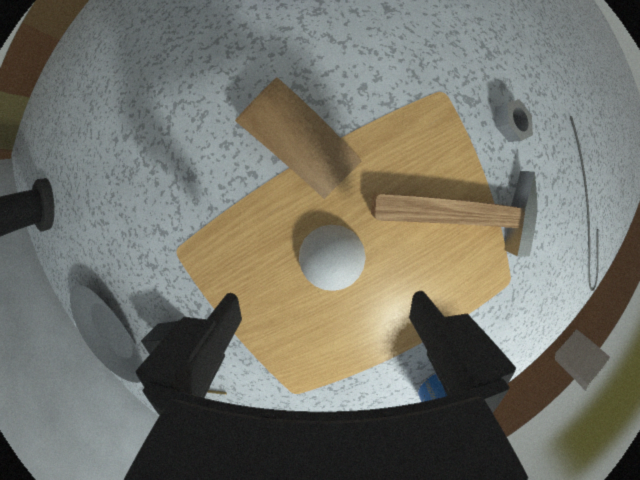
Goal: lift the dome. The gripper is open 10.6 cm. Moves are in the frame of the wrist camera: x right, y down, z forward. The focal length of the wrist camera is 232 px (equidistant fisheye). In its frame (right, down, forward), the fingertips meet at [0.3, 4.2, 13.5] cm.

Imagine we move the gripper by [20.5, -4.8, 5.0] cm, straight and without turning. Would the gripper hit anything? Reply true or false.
true

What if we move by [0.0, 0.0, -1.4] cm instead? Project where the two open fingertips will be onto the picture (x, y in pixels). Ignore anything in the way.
[233, 314] and [418, 312]

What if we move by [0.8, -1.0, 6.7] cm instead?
[273, 276] and [391, 274]

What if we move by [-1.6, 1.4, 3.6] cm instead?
[238, 310] and [372, 311]

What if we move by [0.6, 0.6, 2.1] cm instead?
[259, 308] and [406, 305]
